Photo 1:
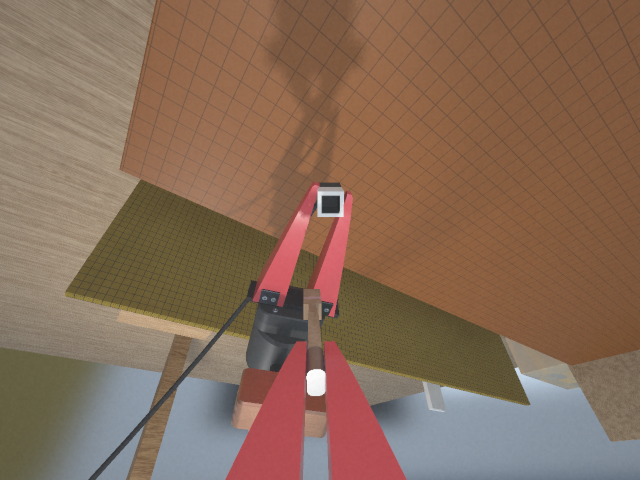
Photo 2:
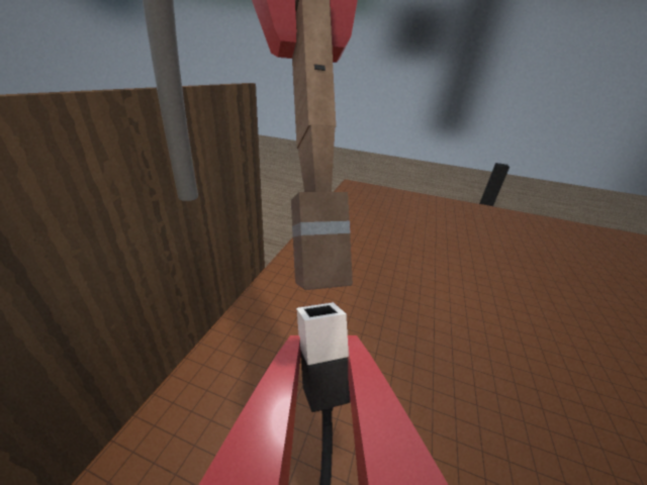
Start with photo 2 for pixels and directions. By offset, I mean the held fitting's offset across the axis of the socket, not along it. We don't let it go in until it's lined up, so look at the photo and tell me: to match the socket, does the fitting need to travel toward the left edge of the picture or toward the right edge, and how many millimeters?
Toward the left edge, 1.3 mm
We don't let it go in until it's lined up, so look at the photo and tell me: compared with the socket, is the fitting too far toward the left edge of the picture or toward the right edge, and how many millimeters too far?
Toward the right edge, 1.3 mm
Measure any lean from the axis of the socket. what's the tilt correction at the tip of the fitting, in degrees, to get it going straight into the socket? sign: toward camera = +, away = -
-5°
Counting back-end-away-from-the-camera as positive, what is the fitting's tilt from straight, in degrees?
5 degrees
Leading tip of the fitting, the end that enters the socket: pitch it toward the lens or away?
Away
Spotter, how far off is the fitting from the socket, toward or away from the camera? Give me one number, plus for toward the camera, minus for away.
+61.1 mm
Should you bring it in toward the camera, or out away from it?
Out away from it
